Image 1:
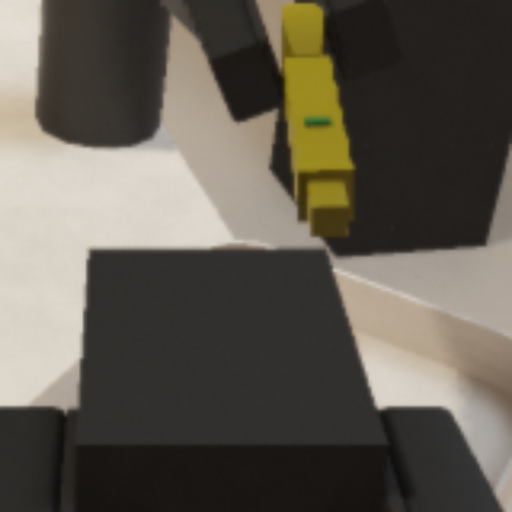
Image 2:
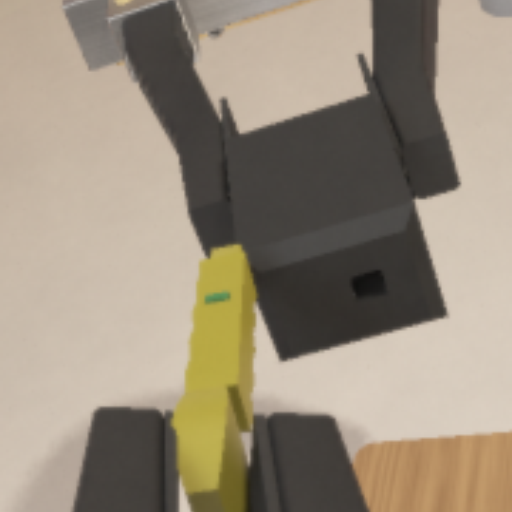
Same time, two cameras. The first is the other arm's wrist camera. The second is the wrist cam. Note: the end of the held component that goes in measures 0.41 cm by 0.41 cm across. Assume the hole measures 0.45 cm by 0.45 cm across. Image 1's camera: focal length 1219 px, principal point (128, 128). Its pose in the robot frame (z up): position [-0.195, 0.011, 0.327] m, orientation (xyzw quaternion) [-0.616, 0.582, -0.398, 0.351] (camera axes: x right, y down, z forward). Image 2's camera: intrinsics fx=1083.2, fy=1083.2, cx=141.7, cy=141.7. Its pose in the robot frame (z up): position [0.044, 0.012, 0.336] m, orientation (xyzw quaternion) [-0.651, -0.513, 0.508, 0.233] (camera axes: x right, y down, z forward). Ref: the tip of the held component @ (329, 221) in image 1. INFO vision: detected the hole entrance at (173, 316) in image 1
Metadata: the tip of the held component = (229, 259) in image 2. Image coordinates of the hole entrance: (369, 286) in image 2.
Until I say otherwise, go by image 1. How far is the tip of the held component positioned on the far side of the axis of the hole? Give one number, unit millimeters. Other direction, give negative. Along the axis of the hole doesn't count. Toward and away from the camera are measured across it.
-7.7
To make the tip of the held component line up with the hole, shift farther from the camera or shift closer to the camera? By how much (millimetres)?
farther, 7.7 mm
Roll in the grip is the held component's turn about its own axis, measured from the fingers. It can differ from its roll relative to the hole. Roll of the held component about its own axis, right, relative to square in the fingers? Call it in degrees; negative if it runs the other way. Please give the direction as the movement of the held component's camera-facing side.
18
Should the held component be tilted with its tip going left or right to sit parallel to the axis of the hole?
right
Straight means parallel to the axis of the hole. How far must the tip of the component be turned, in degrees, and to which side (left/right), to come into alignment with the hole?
4 degrees, right
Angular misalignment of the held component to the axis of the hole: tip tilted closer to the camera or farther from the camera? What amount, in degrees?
farther, 6 deg
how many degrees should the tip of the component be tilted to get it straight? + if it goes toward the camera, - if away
+6°
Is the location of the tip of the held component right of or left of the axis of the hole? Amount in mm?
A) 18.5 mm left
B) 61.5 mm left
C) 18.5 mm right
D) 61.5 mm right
C
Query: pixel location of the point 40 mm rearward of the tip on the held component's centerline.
(303, 57)
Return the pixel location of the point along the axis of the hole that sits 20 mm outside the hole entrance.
(168, 232)
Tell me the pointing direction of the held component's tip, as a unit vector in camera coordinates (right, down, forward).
[-0.05, 0.49, -0.87]
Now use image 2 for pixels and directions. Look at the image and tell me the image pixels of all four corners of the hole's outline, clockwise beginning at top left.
(348, 278), (380, 268), (389, 294), (357, 302)
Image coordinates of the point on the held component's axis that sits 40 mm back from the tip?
(215, 451)
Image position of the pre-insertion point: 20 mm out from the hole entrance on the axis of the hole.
(396, 384)
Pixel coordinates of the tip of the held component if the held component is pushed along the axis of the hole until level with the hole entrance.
(229, 256)
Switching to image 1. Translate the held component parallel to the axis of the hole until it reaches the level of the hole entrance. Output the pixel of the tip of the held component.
(330, 224)
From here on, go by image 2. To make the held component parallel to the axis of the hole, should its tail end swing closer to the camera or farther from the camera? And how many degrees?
farther, 7 deg
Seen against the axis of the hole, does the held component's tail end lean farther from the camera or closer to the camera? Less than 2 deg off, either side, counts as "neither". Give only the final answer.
closer
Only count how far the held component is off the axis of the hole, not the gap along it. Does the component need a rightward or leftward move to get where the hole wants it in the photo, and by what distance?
Rightward, 18.0 mm
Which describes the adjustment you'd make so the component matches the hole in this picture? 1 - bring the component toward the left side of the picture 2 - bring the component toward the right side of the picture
2
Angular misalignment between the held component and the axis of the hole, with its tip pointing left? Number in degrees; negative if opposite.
-4
